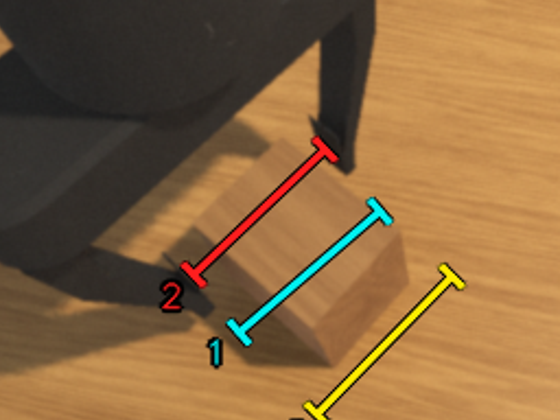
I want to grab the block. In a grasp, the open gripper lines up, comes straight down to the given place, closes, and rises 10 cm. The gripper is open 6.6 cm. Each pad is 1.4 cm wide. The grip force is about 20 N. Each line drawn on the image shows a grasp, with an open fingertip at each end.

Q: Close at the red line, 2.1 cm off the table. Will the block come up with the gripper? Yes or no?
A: Yes
